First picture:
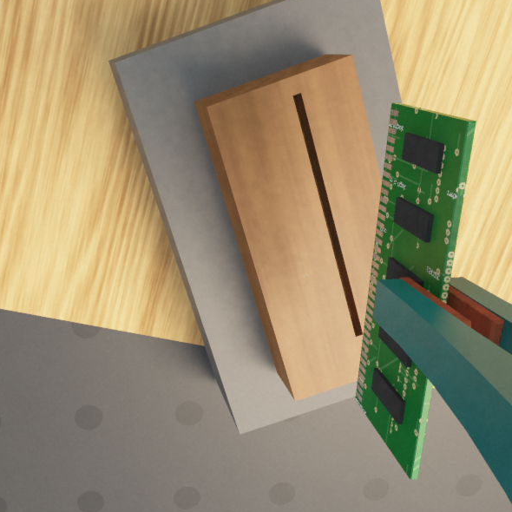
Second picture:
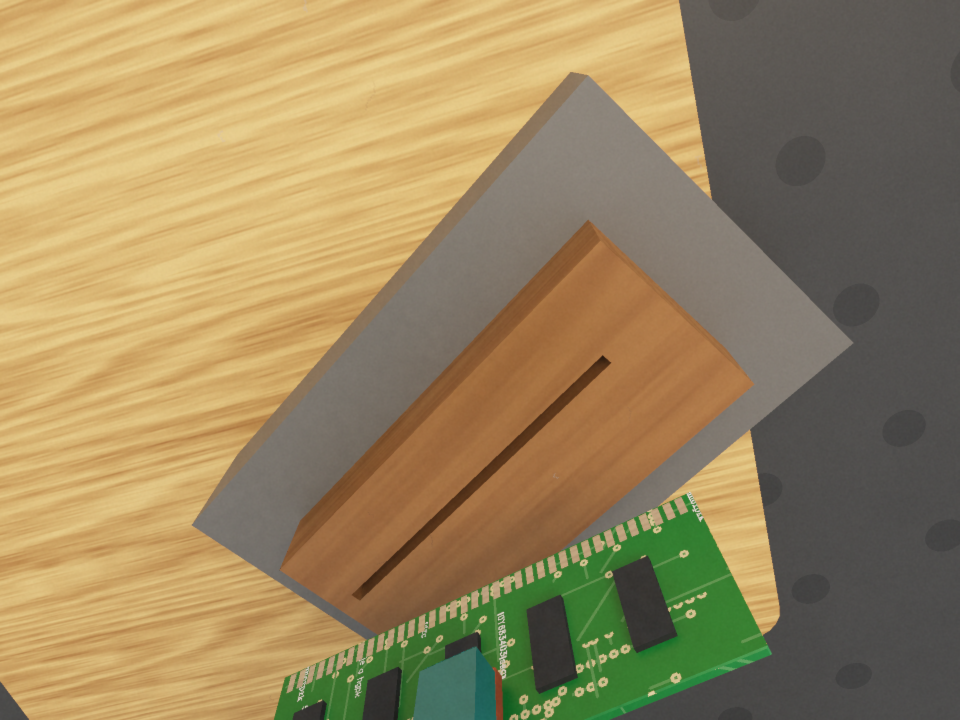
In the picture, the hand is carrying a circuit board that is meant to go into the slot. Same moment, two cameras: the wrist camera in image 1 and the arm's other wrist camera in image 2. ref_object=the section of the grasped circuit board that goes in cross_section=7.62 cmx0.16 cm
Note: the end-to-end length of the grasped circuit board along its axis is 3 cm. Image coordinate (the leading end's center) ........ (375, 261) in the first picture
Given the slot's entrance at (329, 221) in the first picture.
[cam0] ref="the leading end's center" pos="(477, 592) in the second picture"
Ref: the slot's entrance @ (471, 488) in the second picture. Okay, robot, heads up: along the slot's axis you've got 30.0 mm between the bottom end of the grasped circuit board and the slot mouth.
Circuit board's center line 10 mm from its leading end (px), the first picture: (393, 277)
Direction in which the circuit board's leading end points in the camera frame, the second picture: [-0.03, -0.43, 0.90]

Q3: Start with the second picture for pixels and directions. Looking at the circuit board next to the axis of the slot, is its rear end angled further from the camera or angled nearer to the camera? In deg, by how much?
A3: 1.9 degrees further

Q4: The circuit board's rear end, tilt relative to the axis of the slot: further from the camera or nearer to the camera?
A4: Further
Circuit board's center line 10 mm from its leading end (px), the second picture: (479, 640)
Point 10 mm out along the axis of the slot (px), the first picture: (344, 231)

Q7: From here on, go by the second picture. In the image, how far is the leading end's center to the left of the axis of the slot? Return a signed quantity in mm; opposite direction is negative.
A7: -2.0
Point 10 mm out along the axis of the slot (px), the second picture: (469, 517)

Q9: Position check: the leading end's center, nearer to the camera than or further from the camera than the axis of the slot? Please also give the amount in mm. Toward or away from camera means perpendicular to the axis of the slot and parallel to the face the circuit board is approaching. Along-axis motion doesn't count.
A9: 0.2 mm further
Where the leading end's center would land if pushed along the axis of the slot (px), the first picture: (325, 227)
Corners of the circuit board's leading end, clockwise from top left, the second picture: (292, 673), (680, 495), (684, 502), (298, 678)
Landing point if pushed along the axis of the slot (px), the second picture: (480, 489)

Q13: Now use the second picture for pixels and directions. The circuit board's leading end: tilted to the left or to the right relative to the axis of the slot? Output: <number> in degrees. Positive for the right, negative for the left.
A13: -2.8

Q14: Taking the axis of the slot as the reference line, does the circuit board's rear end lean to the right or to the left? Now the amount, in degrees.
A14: 2.8 degrees right

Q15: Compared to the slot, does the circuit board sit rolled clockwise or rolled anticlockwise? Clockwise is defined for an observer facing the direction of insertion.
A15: Clockwise

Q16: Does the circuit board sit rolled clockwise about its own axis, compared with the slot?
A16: Yes

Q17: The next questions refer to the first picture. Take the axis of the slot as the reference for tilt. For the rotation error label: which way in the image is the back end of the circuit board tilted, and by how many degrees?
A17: Left, 3.1°

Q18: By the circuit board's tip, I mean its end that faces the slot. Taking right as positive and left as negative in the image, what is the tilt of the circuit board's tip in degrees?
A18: 3.1°

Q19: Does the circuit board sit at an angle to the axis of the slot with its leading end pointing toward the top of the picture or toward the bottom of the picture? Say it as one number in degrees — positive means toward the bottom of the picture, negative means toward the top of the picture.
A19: -1.4

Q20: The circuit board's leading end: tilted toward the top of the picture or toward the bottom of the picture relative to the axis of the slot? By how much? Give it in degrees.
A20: 1.4 degrees up
